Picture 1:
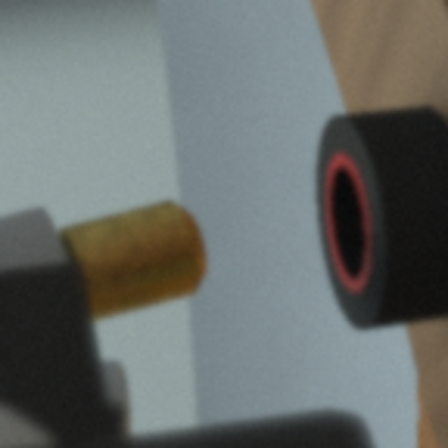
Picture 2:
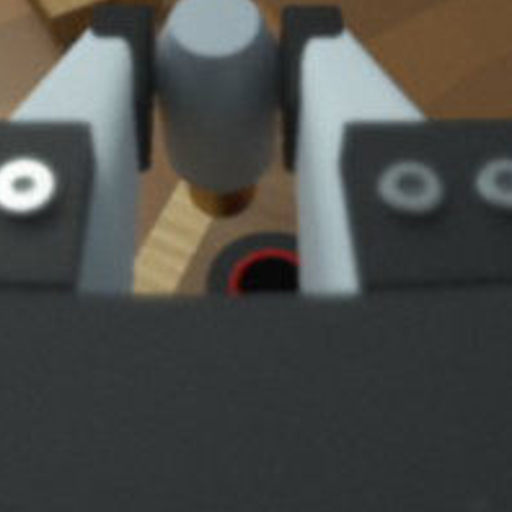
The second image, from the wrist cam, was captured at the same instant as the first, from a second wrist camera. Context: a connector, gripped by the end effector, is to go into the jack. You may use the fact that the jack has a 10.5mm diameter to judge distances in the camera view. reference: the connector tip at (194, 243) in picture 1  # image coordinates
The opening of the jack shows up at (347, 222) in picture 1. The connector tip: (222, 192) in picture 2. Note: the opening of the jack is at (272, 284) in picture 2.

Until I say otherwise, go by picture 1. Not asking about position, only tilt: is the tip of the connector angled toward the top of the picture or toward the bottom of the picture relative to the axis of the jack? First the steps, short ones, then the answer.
Tip at (194, 243)
10 mm back along its center line: (98, 269)
If it were straight, that would be at (94, 256)
The difference has a component of 13.4 px toward the bottom of the picture
At about 10.22 px/mm, that's 13.4 / 10.22 = 1.3 mm
Its back end leans asin(1.3 / 10) = 7° that way, so its tip points toward the top of the picture
So: Up
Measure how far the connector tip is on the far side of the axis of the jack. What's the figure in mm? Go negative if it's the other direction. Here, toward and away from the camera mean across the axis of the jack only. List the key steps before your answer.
Picture 1: tip at (194, 243), jack at (347, 222)
Picture 2: tip at (222, 192), jack at (272, 284)
Let g be the gap along the axis, d the offset away from picture 1's camera, and s the offset downward in picture 1
s ≈ 0.2 mm
In picture 1 it looks 15.3 mm out along the axis: 0.95 g + 0.3 d = 15.3
In picture 2 it looks -8.2 mm across the axis (right is positive): -0.75 d - 0.66 s = -8.2
Solving: g = 12.7 mm, d = 10.8 mm
So: 10.8
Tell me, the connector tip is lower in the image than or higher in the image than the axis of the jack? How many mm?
Lower, 0.2 mm
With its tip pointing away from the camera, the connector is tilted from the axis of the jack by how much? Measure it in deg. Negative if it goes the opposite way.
6
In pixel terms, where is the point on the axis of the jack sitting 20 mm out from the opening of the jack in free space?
(134, 249)
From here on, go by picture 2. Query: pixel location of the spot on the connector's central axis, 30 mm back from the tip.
(217, 72)
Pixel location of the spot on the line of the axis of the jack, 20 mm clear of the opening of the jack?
(279, 205)
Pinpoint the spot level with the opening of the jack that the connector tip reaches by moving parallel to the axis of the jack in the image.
(222, 242)
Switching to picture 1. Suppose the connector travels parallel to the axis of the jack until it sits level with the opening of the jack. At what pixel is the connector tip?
(316, 228)
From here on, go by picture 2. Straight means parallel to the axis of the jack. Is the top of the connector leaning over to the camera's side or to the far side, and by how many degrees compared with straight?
To the camera's side, 10 degrees.
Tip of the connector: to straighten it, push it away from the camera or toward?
Toward
